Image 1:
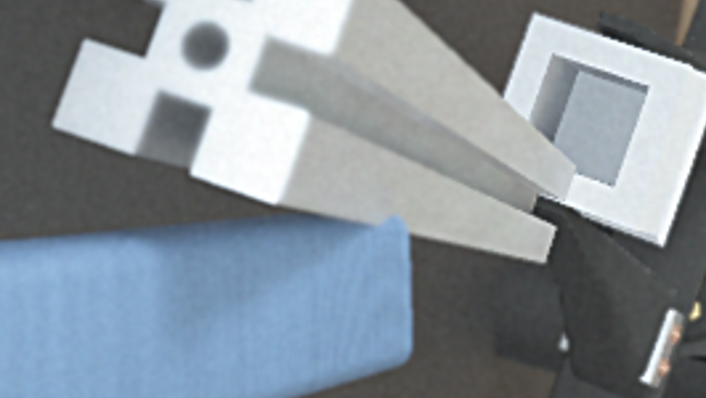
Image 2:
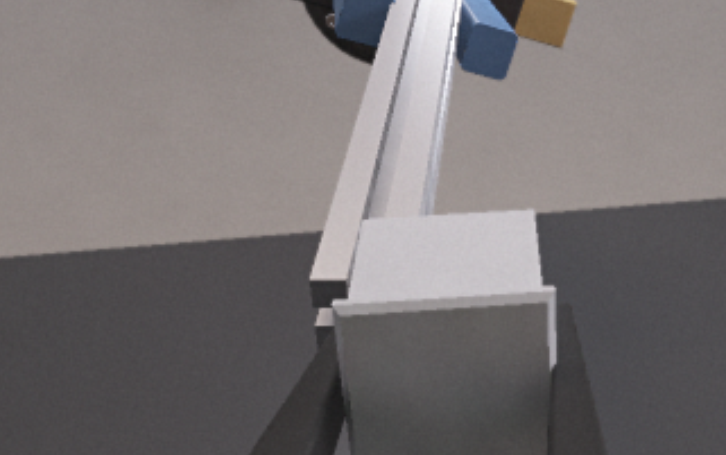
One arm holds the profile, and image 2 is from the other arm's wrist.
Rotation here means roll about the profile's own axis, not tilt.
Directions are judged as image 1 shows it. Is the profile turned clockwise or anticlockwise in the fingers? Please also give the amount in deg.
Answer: Clockwise, 20 deg

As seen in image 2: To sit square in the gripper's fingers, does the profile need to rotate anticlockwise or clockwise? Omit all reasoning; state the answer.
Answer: Clockwise

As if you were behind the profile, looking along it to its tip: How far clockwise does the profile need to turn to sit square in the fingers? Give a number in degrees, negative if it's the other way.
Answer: -20

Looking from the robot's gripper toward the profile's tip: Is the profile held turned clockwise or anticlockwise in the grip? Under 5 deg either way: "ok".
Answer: Clockwise
